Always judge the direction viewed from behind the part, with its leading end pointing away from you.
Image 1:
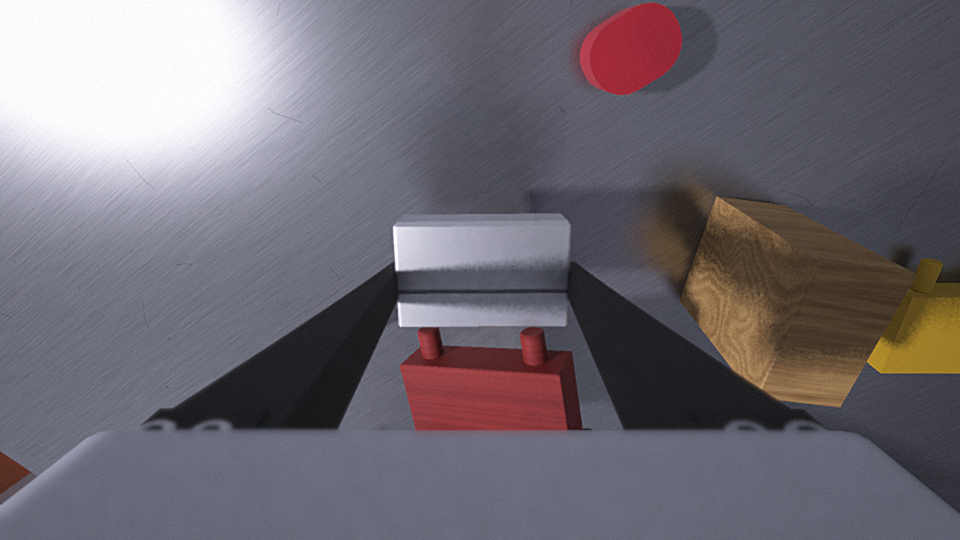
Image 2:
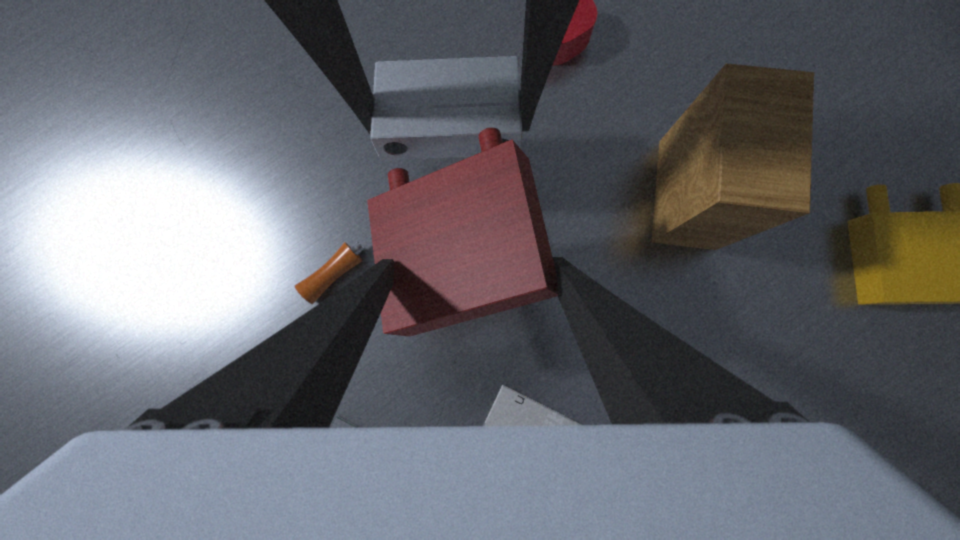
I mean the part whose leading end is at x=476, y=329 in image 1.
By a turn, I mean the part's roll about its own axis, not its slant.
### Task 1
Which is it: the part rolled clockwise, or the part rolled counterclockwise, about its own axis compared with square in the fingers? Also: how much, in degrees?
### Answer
Counterclockwise, 26°
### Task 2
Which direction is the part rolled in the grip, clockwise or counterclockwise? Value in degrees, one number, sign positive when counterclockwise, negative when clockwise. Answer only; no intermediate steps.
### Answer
26
